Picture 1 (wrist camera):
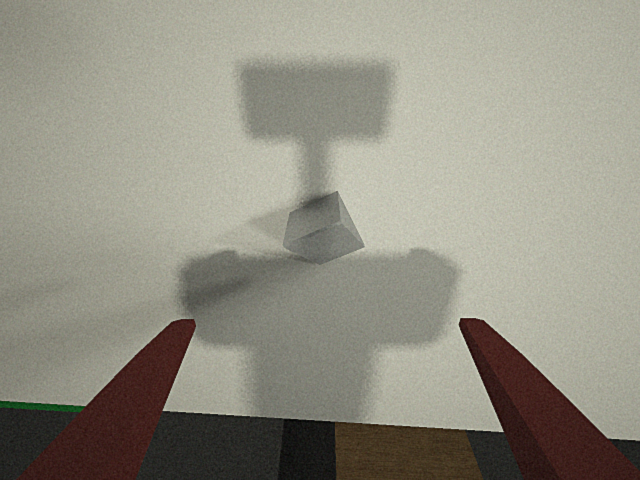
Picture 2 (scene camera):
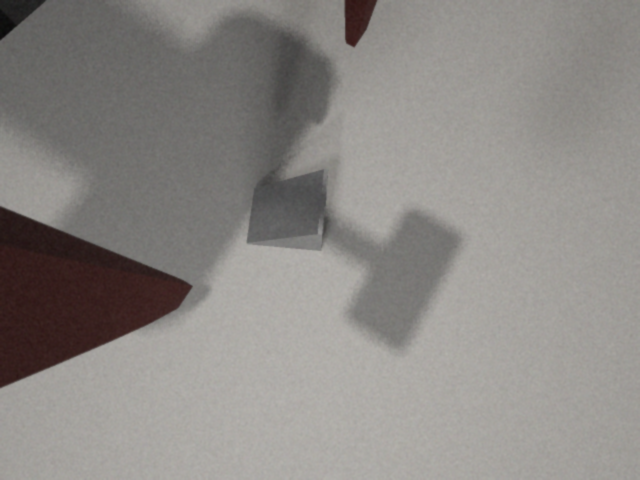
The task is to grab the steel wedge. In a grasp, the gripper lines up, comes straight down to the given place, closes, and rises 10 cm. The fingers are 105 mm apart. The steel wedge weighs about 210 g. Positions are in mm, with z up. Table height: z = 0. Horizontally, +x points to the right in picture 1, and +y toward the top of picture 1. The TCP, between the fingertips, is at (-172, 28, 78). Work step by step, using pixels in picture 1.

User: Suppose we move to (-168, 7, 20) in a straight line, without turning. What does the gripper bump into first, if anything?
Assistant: Path of the gripper's tip: (326, 321) to (331, 272)
Height above the table: 78 mm to 20 mm
Nothing is in the way.
Answer: Nothing
